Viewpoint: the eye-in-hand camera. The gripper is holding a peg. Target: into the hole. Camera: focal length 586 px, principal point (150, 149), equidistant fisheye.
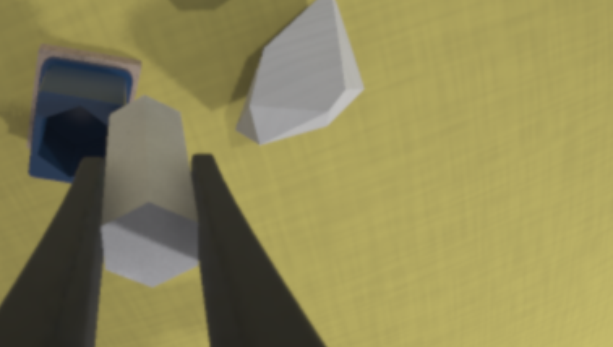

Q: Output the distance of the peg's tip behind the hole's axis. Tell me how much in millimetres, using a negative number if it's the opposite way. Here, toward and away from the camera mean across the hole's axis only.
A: -6.8

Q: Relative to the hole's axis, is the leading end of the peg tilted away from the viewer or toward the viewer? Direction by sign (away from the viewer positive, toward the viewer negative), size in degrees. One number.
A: 0

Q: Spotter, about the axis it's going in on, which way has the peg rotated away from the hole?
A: Counterclockwise

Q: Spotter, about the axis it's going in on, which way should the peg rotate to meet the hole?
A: Clockwise
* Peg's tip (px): (145, 131)
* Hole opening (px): (75, 142)
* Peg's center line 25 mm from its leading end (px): (147, 176)
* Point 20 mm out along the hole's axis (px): (68, 178)
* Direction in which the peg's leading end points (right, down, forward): [-0.03, -0.48, 0.88]
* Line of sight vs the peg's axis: 27 degrees
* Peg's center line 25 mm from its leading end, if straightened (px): (147, 176)
